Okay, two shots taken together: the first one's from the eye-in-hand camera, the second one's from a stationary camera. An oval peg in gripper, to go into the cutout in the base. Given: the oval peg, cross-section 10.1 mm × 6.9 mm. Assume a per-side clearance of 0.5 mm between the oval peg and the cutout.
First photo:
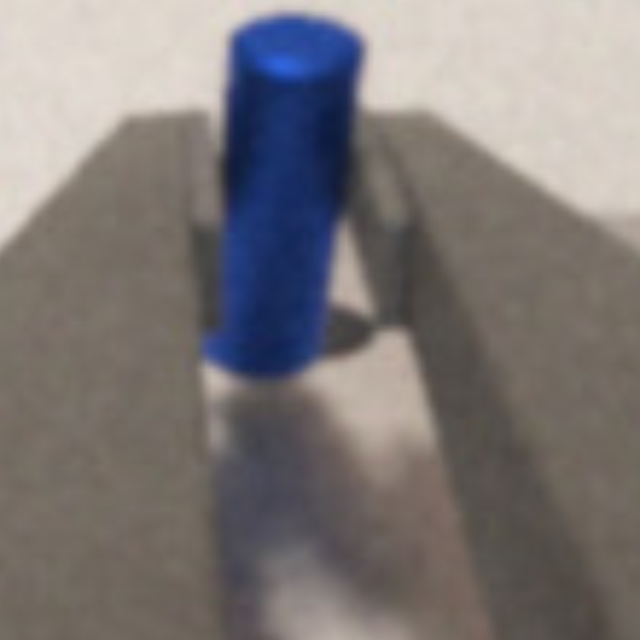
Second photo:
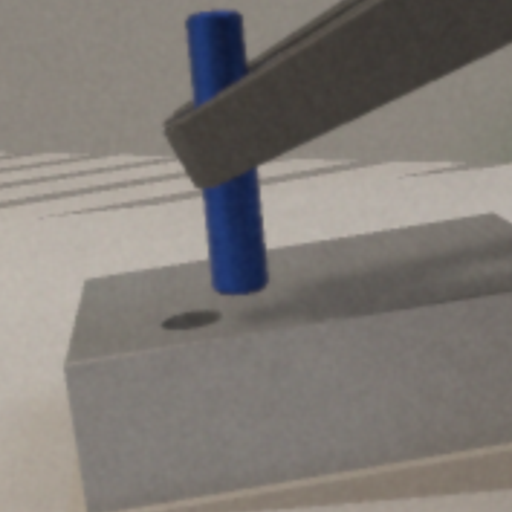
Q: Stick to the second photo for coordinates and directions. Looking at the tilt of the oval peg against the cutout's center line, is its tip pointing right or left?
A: Left

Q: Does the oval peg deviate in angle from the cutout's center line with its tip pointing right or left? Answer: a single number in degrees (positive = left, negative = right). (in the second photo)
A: +3

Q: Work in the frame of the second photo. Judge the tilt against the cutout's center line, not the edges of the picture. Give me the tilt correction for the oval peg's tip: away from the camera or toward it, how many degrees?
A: Away from the camera, 3°

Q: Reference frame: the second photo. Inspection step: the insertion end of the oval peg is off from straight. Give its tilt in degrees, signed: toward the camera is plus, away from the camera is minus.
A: 3°

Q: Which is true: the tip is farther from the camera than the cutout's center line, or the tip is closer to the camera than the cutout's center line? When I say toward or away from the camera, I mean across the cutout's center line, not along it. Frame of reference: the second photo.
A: Closer

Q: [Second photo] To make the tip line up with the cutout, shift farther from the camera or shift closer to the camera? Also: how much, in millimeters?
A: Farther, 4.9 mm

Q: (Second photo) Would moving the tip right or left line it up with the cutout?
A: Left

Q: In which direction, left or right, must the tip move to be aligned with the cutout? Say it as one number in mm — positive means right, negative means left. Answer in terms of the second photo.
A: -6.4
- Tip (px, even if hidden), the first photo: (260, 355)
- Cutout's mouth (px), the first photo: (313, 331)
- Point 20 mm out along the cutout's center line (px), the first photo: (324, 149)
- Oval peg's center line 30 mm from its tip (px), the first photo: (294, 75)
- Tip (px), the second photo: (241, 290)
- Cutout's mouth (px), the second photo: (192, 319)
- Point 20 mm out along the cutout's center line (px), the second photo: (167, 159)
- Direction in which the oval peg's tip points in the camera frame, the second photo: [0.10, 0.99, 0.01]
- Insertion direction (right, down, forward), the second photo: [0.15, 0.99, 0.07]
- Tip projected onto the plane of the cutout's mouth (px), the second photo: (245, 318)
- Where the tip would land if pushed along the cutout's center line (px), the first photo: (258, 385)

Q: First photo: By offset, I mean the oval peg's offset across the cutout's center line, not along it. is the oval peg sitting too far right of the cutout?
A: no
